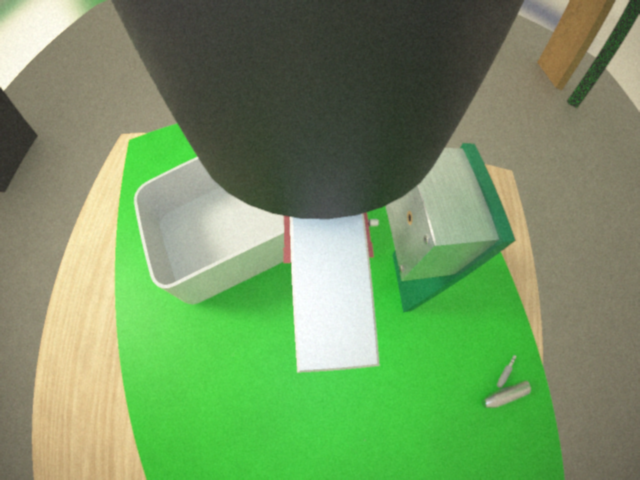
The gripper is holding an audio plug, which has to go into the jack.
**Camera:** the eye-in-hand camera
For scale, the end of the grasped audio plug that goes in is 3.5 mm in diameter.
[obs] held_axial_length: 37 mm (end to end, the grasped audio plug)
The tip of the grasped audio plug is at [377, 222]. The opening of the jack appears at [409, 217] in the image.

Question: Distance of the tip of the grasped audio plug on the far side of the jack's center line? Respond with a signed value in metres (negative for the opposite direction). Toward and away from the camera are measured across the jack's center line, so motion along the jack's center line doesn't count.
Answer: -0.0012
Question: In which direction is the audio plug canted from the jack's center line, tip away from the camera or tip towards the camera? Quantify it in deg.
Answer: Unclear from this view: somewhere between 3° towards and 35° away. I'd look again from closer, or from another side.
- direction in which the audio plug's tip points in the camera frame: [0.99, -0.05, 0.12]
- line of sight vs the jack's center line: 68°
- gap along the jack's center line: 0.0175 m
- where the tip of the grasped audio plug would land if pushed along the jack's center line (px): [410, 220]
